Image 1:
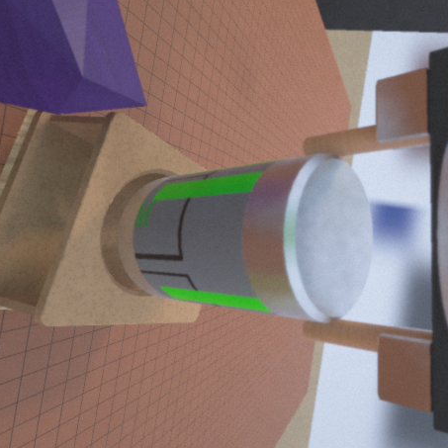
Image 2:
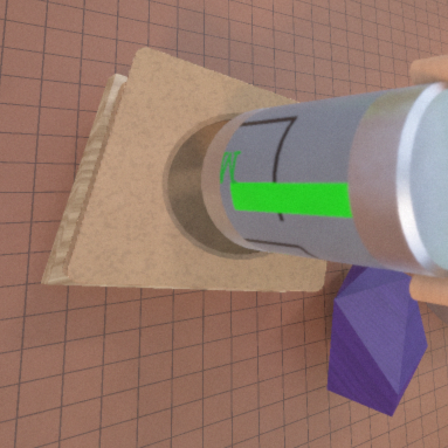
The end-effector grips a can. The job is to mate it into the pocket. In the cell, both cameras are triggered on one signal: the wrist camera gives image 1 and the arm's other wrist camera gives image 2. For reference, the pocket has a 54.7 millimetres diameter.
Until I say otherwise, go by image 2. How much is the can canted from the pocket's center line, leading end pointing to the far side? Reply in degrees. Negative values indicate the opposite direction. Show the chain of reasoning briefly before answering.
Leading end at (269, 179)
50 mm back along its center line: (369, 178)
If it were straight, that would be at (337, 155)
The difference has a component of 25.9 px to the far side
At about 2.77 px/mm, that's 25.9 / 2.77 = 9.4 mm
Its back end leans asin(9.4 / 50) = 11° that way, so its leading end points to the near side
So: -11

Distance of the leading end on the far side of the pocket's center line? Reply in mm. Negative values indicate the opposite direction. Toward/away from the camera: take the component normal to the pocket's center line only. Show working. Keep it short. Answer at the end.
Image 2: leading end at (269, 179), pocket at (249, 184)
Image 1: leading end at (177, 237), pocket at (159, 232)
Let g be the gap along the axis, d the offset away from image 2's camera, and s the offset downward in image 2
s ≈ 0.6 mm
In image 2 it looks 7.1 mm out along the axis: 0.35 g + 0.94 d = 7.1
In image 1 it looks 7.5 mm out along the axis: 0.73 g - 0.62 d - 0.3 s = 7.5
Solving: g = 12.9 mm, d = 2.8 mm
So: 2.8

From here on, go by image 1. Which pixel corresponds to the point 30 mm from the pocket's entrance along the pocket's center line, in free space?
(214, 242)

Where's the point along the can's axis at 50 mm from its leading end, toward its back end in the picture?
(262, 237)

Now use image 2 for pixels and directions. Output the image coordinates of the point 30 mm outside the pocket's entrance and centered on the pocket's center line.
(281, 173)

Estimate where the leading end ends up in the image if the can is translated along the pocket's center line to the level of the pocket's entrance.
(256, 183)

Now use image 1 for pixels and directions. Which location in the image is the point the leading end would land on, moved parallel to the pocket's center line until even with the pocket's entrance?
(154, 233)

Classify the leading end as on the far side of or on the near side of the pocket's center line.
Near side

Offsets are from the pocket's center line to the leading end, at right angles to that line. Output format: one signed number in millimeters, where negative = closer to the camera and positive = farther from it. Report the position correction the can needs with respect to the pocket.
2.8
